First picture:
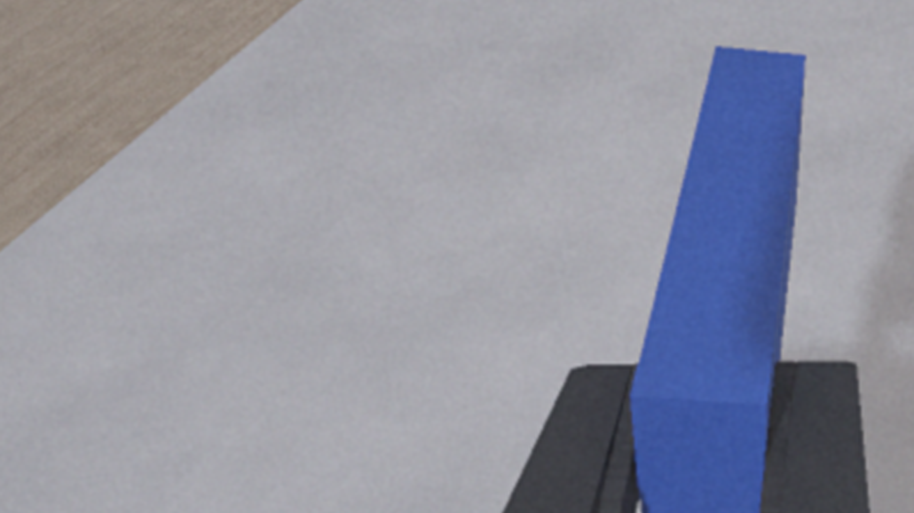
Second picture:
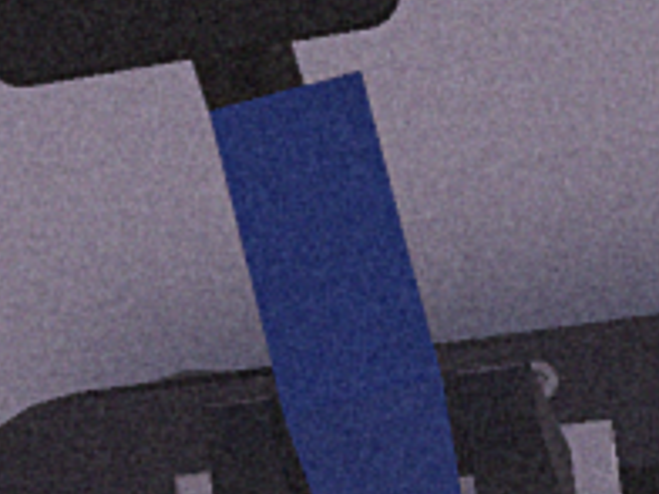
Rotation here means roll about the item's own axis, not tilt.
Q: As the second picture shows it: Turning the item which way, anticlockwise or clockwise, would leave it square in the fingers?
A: clockwise
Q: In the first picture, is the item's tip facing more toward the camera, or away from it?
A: away
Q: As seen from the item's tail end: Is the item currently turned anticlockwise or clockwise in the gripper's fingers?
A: clockwise
